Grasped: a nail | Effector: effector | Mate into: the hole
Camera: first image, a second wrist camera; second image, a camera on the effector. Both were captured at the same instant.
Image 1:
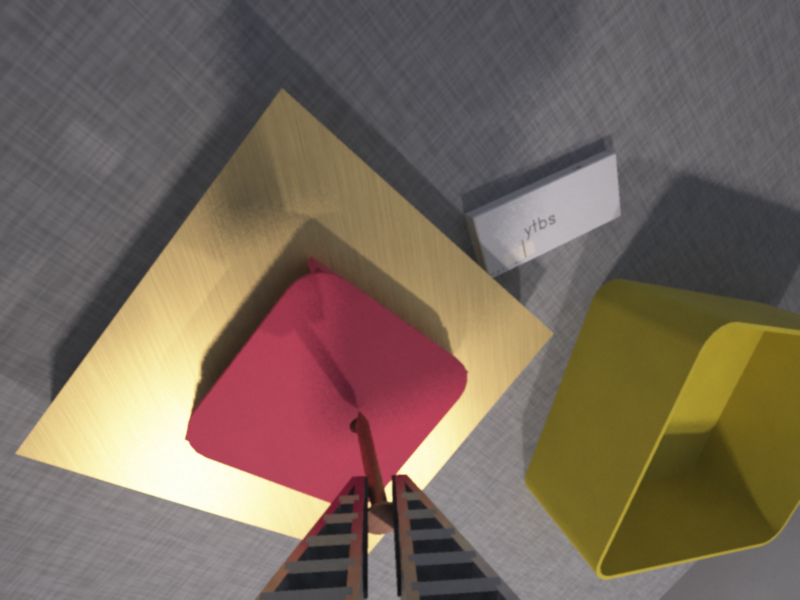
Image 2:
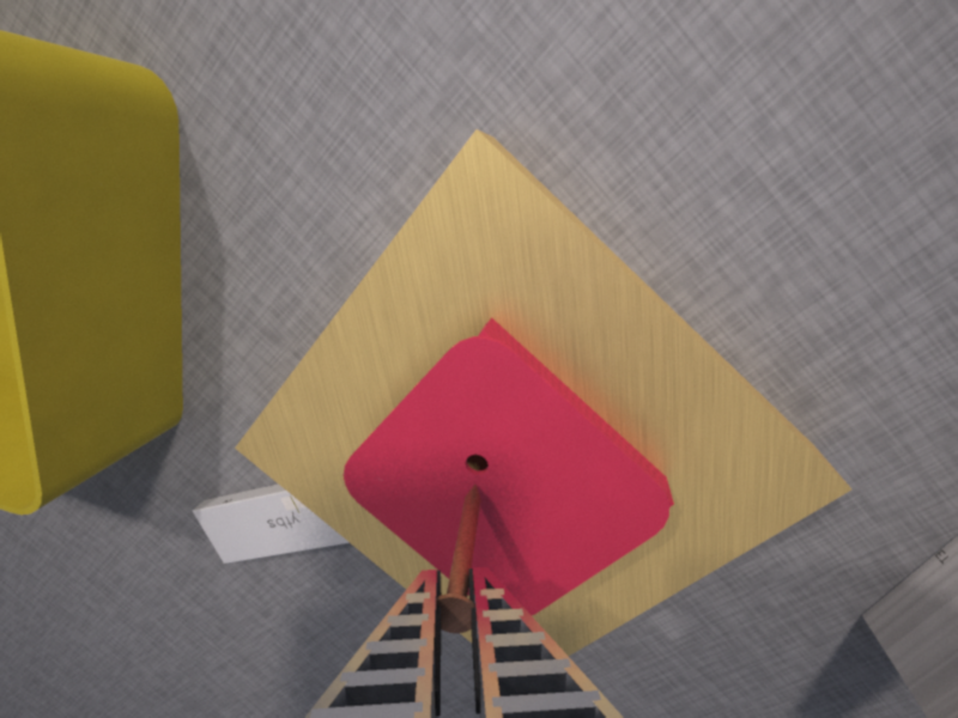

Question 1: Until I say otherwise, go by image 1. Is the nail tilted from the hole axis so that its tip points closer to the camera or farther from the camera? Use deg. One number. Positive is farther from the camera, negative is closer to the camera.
2.0
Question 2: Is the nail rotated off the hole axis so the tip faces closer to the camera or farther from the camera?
Farther
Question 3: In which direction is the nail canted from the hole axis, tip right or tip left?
Right
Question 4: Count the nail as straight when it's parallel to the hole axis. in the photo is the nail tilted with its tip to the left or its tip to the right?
right
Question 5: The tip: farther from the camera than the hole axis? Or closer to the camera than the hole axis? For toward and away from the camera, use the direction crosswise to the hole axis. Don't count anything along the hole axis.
Closer
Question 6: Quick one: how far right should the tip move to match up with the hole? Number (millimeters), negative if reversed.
-2.0
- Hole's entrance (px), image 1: (358, 425)
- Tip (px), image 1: (359, 411)
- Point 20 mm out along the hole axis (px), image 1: (372, 461)
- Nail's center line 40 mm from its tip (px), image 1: (377, 495)
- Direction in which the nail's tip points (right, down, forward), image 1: [-0.22, -0.35, 0.91]
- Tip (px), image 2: (475, 485)
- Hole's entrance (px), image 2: (476, 464)
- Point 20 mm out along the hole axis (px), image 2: (462, 504)
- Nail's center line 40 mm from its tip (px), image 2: (458, 585)
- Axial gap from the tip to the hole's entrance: 1.1 mm
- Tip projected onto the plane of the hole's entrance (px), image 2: (475, 483)
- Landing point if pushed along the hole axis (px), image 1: (358, 410)
